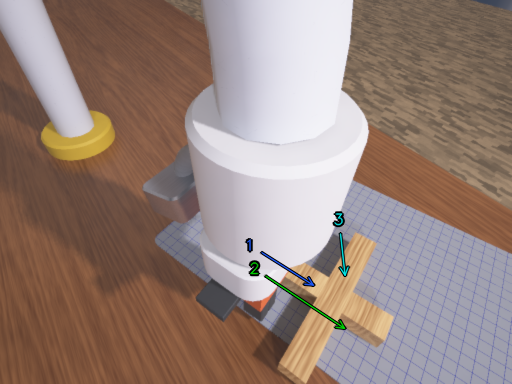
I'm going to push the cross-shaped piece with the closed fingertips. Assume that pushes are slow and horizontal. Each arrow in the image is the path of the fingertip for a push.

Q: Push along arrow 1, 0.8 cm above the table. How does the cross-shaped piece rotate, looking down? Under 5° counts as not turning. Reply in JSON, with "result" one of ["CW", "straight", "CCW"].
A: {"result": "straight"}
